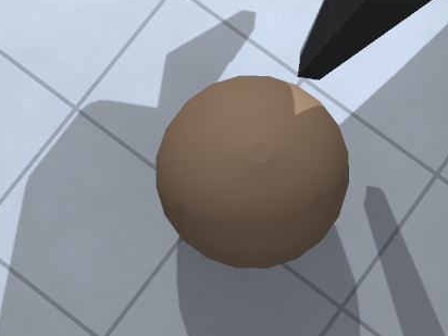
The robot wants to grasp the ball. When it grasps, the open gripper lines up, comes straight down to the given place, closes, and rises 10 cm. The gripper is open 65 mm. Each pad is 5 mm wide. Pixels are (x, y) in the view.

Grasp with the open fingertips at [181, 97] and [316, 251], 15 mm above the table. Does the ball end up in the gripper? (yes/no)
yes
